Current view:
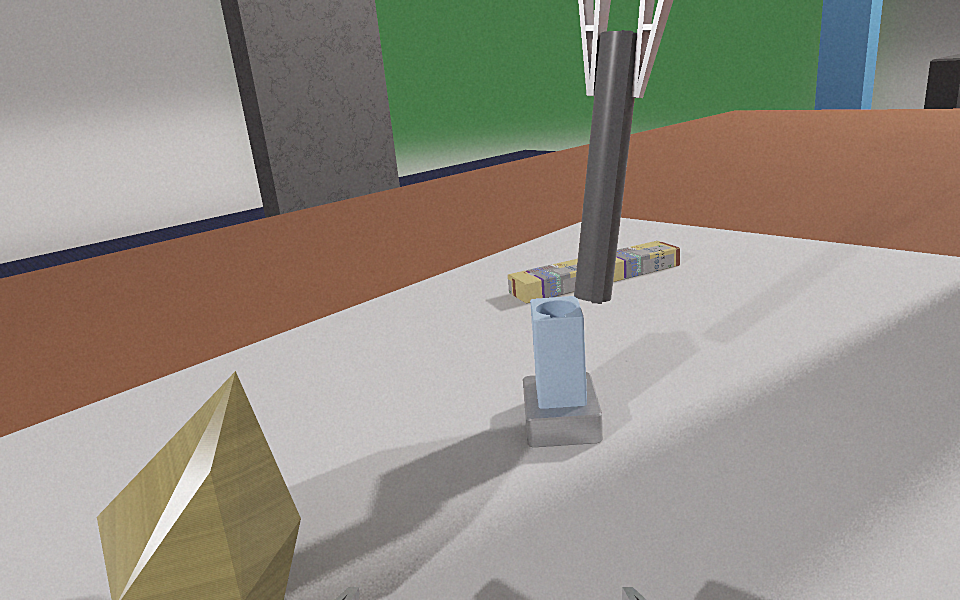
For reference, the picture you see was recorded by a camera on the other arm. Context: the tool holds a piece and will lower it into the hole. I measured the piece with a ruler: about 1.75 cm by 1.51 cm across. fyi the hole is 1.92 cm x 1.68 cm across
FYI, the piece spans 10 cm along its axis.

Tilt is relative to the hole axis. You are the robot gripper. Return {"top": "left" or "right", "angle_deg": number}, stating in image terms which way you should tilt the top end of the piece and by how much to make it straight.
{"top": "left", "angle_deg": 8}

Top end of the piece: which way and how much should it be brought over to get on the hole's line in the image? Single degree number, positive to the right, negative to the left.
-8°

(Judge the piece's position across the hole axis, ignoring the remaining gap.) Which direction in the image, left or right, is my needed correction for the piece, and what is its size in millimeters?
Left, 15.2 mm

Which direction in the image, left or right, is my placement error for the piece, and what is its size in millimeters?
Right, 15.2 mm

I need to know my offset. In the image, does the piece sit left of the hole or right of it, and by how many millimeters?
Right of it, 15.2 mm

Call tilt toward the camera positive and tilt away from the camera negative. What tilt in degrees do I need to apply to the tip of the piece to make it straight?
-6°

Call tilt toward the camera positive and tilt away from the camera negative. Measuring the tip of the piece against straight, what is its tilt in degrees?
+6°

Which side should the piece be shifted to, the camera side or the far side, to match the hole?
The far side, 4.0 mm.

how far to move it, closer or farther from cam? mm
farther, 4.0 mm

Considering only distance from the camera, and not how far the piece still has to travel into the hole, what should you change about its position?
Move it farther from the camera
